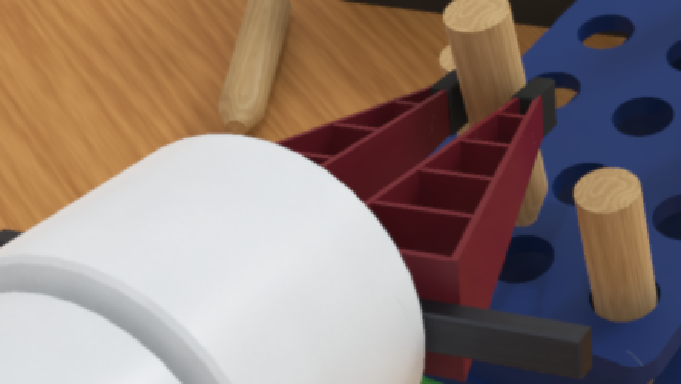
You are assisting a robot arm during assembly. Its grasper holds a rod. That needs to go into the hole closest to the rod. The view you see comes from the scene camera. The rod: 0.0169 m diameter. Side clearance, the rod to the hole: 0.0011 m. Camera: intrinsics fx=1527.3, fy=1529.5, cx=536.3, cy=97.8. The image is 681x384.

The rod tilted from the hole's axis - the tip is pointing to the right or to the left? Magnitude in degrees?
right, 1°

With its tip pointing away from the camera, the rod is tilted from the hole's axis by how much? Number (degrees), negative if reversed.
+1

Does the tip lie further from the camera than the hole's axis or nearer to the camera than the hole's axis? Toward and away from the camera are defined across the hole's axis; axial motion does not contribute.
further
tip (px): (523, 217)
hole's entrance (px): (520, 258)
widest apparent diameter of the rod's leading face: 28 px
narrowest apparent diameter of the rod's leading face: 19 px
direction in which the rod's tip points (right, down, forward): [0.16, 0.77, 0.62]
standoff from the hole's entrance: 6.9 mm
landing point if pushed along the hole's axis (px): (527, 234)
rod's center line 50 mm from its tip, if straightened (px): (493, 74)
